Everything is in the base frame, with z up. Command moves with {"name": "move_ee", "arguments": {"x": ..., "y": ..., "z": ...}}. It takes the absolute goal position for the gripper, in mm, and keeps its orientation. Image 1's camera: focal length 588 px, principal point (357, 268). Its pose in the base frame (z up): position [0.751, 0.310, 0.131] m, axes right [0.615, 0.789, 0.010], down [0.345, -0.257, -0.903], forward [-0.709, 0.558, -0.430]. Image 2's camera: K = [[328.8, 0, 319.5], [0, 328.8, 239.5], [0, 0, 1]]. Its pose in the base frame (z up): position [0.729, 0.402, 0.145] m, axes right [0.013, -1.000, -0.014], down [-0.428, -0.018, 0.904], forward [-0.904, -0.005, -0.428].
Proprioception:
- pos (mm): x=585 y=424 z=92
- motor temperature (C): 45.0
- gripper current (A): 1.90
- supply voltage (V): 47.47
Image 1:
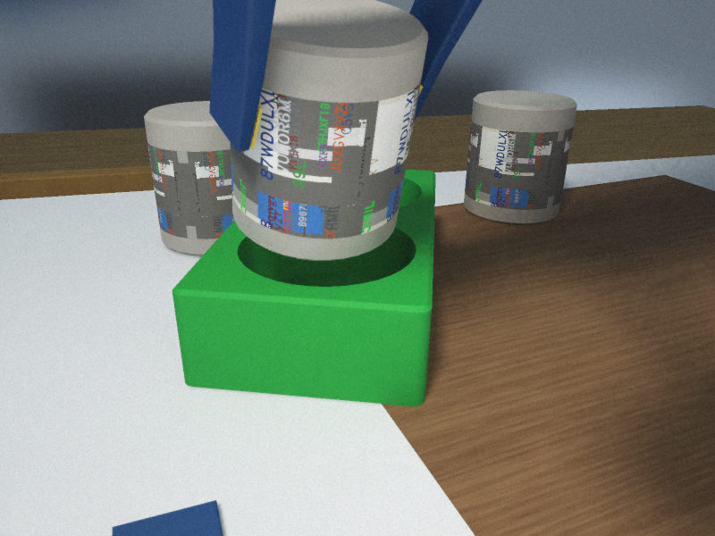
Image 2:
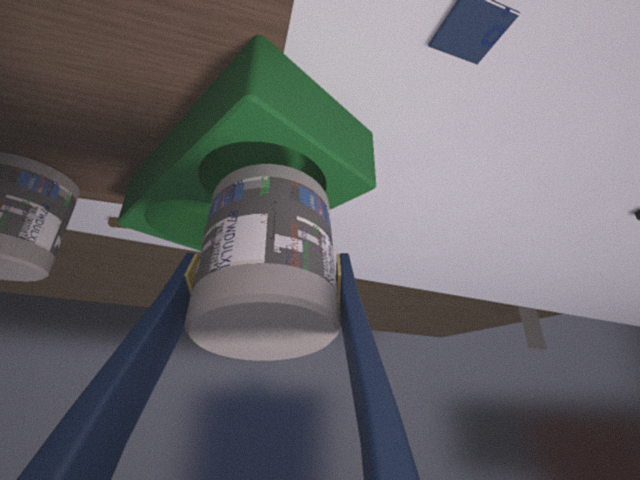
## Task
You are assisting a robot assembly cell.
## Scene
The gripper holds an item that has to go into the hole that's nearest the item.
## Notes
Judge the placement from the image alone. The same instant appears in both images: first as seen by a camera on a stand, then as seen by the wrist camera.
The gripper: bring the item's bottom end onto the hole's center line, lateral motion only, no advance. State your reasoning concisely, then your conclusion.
Now at x=585 y=424 z=92
Move by x=0 y=5 z=0
x: 585 + 0 = 585
y: 424 + 5 = 429
z: 92 + 0 = 92
Answer: {"name": "move_ee", "arguments": {"x": 585, "y": 429, "z": 92}}
